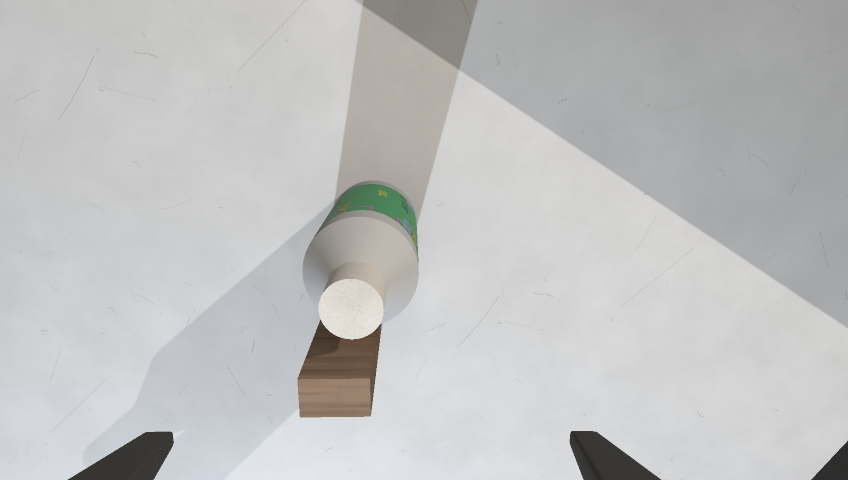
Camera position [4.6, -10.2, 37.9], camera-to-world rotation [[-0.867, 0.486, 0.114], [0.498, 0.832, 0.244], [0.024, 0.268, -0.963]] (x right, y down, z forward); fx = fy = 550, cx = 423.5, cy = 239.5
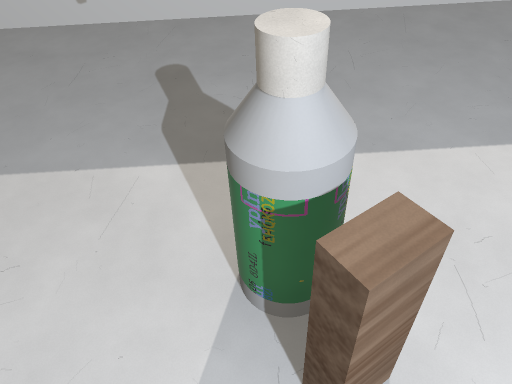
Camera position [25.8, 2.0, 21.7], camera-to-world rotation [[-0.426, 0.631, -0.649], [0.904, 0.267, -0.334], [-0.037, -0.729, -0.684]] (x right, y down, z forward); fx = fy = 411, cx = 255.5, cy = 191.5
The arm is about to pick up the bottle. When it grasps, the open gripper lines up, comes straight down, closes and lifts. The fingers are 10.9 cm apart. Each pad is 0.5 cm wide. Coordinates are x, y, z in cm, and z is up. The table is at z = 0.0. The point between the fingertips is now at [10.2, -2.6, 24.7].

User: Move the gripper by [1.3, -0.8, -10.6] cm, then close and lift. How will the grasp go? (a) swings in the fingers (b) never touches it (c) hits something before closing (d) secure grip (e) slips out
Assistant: d

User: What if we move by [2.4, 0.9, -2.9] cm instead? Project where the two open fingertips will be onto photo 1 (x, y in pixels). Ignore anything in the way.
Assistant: [167, 435] and [493, 435]

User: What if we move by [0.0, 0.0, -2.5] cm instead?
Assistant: [205, 389] and [548, 389]
